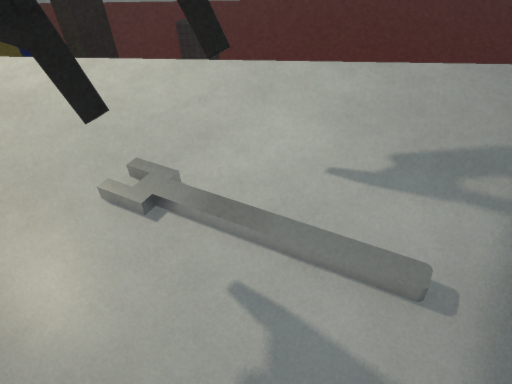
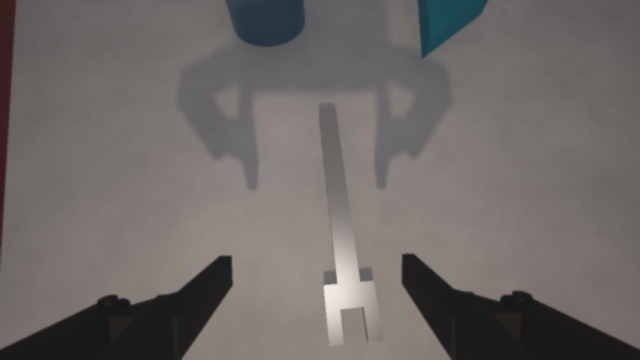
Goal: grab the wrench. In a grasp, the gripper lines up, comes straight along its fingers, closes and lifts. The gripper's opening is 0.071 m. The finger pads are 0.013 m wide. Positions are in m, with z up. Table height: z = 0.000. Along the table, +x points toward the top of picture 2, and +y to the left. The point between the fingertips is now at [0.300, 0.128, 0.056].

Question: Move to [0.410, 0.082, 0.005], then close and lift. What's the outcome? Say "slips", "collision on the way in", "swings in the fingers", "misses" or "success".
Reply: collision on the way in

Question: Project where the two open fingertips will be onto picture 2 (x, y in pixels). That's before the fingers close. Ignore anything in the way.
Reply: [333, 126] and [428, 125]

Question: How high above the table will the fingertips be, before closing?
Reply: 0.005 m

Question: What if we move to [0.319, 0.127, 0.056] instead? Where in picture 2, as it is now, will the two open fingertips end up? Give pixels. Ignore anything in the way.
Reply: [241, 227] and [400, 226]

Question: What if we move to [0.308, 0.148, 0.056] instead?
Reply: [189, 252] and [354, 250]

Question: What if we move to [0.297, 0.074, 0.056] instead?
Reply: [363, 278] and [535, 277]

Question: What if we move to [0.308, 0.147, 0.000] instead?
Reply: [230, 269] and [346, 268]

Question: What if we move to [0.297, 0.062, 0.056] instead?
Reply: [392, 277] and [564, 275]

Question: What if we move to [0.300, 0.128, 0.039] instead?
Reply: [242, 275] and [392, 274]

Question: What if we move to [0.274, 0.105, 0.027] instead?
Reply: [291, 336] and [441, 335]
